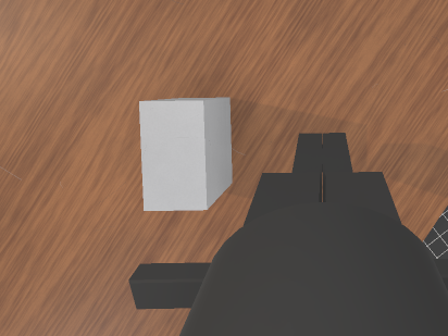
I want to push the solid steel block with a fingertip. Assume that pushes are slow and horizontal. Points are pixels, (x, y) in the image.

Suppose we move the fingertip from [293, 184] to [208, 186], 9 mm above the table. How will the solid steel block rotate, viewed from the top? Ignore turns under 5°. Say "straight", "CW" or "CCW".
CW
